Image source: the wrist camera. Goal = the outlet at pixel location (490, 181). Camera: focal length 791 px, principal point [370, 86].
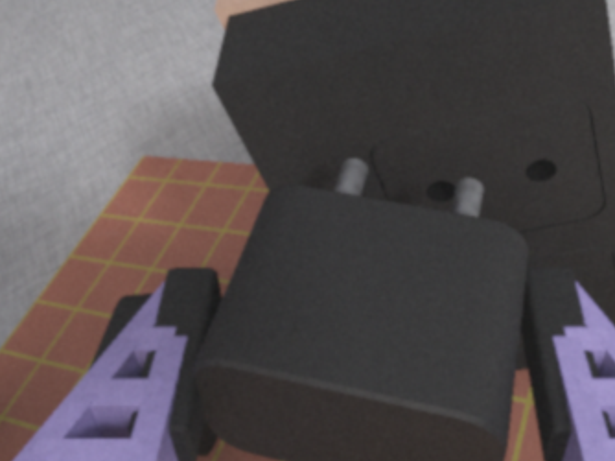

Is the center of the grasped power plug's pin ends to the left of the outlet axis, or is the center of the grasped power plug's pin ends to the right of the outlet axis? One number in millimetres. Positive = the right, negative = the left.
-13.4
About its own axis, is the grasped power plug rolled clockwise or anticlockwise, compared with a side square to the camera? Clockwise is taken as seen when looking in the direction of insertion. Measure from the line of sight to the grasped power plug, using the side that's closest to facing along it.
Anticlockwise
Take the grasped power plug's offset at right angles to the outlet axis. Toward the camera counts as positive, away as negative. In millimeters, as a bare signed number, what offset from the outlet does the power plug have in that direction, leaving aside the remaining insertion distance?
16.6
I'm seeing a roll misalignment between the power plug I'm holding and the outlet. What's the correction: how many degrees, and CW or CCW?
17° CCW
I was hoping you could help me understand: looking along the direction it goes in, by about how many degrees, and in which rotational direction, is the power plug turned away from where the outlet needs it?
17° clockwise
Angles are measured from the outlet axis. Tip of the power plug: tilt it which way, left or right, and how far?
14° to the left
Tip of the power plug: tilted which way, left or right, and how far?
14° to the right
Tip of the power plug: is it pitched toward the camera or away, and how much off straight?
Toward, 2°
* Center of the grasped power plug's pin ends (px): [412, 174]
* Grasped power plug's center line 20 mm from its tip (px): [386, 276]
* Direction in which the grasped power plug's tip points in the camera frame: [0.23, -0.66, 0.71]
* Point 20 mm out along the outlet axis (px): [505, 267]
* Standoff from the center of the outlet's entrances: 12.6 mm
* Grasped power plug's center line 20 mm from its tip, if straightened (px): [418, 274]
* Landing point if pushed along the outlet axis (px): [409, 123]
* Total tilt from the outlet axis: 14°
